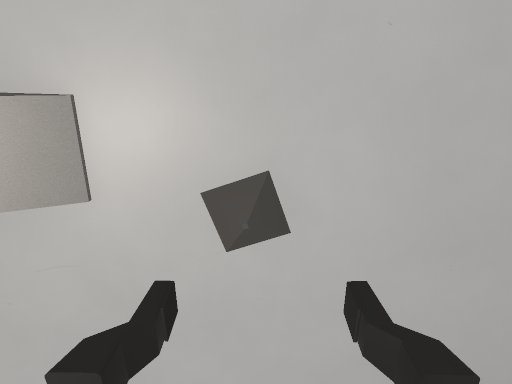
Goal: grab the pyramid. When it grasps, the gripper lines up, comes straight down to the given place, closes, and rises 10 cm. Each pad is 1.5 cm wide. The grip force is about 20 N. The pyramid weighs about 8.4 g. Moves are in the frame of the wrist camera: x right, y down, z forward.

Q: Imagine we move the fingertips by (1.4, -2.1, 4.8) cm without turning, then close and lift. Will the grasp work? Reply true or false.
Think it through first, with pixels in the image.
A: Open fingertips: (224, 227) and (345, 227)
Their height above the table: 1.2 cm
Way in: clear.
The fingers overlap it by 0.3 cm from their tips.
They meet a corner or a slope.
That's too steep for friction to hold.
Answer: false

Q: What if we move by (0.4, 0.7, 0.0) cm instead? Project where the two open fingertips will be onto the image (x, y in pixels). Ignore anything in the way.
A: (187, 315) and (355, 316)
